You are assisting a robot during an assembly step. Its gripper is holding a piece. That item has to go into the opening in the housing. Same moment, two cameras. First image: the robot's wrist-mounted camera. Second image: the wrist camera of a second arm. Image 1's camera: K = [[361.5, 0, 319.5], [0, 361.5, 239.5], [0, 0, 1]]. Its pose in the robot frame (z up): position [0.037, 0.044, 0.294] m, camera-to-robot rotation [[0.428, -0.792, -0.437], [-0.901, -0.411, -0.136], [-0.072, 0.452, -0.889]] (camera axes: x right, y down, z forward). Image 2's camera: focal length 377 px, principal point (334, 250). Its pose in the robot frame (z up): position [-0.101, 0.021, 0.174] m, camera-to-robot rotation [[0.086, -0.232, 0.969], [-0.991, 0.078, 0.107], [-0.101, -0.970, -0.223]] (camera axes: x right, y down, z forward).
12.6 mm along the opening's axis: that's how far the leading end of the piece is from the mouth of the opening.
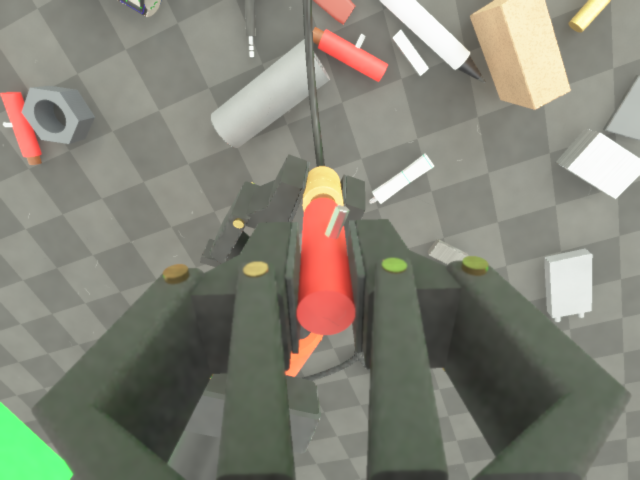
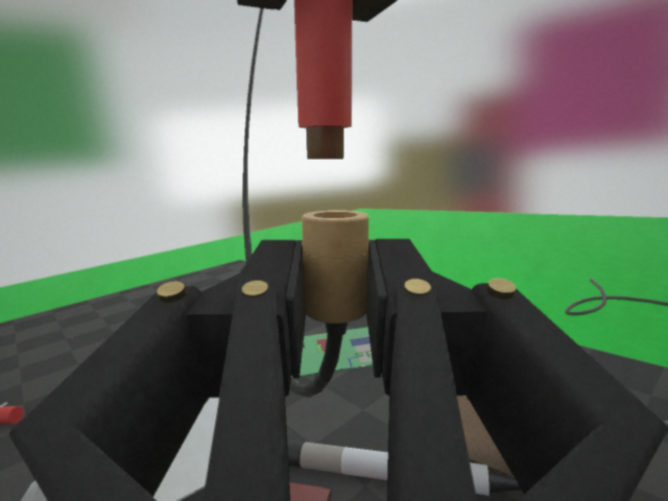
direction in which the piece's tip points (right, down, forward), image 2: [0.01, 0.97, 0.24]
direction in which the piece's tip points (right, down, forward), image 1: [-0.01, -0.50, 0.87]
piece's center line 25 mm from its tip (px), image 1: (323, 241)
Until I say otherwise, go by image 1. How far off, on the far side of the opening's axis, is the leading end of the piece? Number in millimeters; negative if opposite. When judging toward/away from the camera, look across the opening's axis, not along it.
-5.4
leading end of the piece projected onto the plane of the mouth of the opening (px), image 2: (326, 211)
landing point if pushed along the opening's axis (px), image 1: (322, 192)
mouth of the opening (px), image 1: (323, 205)
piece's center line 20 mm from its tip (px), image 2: (324, 68)
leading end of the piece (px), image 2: (325, 159)
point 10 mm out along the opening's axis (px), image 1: (323, 217)
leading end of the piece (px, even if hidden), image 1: (322, 206)
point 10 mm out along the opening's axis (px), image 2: (334, 171)
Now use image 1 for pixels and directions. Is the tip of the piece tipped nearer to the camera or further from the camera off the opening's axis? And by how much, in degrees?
0.0°
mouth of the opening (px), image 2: (335, 214)
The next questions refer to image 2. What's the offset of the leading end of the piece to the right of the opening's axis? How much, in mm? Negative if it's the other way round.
-2.2
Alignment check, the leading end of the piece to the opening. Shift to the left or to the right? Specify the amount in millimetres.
2.2 mm right
